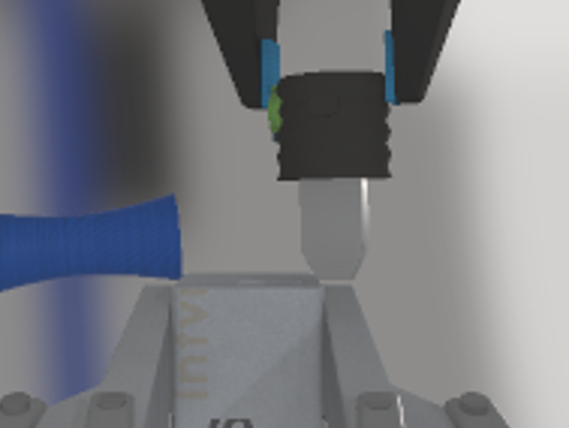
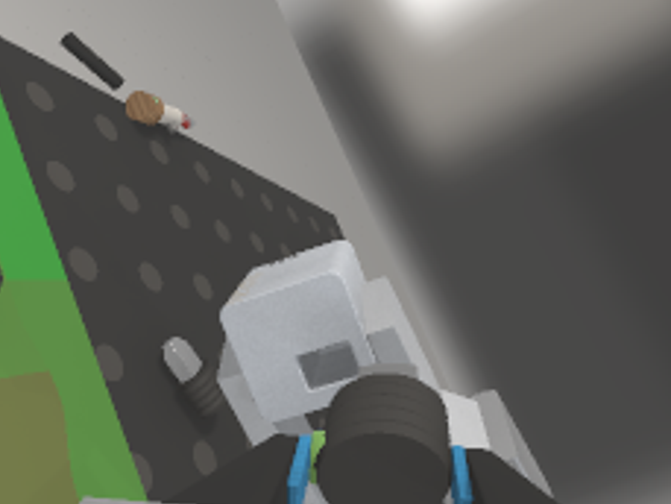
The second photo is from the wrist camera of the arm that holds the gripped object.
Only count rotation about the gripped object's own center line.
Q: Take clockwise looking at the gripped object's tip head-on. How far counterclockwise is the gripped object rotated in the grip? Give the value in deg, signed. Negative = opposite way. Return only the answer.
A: -6
